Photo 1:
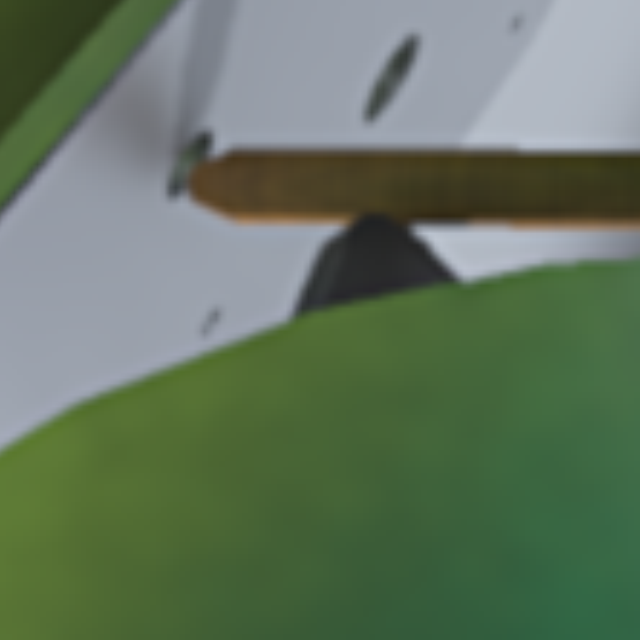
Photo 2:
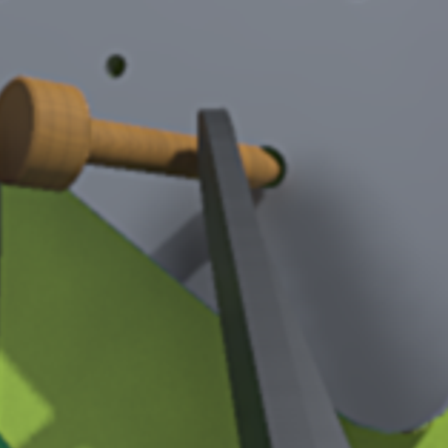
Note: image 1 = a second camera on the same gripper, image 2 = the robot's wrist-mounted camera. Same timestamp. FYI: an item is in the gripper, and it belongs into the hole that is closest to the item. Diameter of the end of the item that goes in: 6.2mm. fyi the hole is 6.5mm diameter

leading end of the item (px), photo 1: (194, 183)
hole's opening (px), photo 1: (190, 164)
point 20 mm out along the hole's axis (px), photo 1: (400, 288)
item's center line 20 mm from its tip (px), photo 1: (434, 187)
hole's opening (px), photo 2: (266, 166)
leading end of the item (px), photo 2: (270, 169)
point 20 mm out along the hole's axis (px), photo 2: (224, 141)
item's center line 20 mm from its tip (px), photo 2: (173, 154)
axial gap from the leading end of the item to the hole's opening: 1.3 mm
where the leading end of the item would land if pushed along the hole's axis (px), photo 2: (273, 171)
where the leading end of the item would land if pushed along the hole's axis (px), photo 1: (181, 176)

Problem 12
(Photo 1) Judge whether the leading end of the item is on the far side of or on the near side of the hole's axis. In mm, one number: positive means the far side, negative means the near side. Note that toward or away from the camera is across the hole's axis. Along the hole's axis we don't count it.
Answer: -0.4

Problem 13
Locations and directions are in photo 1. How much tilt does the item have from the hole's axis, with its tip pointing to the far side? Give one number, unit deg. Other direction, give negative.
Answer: +8.3

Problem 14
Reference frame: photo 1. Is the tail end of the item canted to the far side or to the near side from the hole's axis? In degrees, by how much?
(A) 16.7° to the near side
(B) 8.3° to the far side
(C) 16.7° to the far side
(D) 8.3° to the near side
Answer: D

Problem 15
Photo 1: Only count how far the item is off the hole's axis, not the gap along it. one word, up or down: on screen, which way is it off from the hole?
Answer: down

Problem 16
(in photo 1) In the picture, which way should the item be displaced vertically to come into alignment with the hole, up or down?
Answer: Up

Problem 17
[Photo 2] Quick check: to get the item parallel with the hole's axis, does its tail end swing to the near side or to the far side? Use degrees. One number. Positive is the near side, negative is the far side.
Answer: +24.4
